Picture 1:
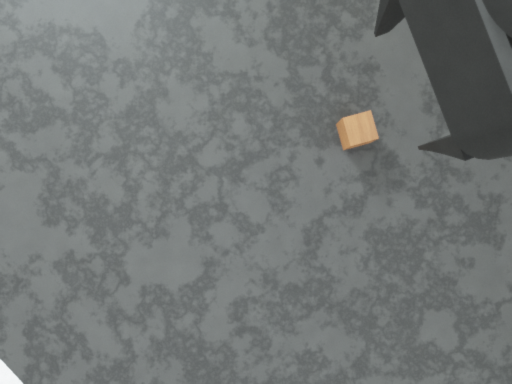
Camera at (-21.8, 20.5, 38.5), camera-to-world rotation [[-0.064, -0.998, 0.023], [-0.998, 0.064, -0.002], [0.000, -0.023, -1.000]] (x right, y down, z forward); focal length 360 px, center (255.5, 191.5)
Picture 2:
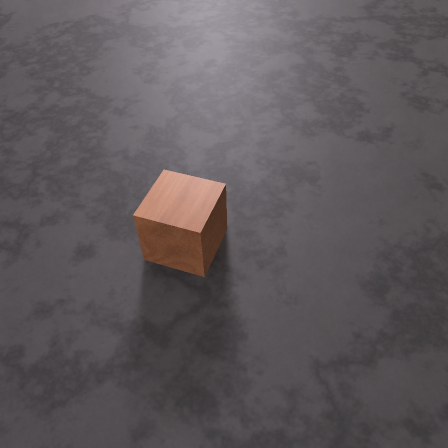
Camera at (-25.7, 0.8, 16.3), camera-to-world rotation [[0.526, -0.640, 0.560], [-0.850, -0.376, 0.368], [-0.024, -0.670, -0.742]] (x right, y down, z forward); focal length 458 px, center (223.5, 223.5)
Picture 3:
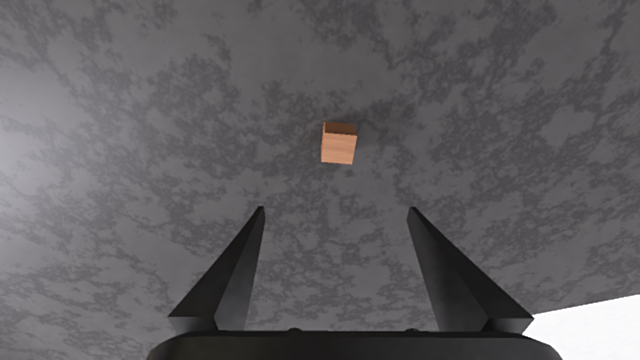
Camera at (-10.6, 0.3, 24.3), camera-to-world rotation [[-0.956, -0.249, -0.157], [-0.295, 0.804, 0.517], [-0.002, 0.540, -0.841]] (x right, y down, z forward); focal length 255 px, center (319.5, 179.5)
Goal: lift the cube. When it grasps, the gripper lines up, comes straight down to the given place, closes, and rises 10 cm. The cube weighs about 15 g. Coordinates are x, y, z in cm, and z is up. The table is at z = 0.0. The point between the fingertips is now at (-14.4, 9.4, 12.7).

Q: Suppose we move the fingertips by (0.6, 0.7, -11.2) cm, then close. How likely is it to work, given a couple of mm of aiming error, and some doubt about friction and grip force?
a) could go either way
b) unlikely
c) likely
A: c
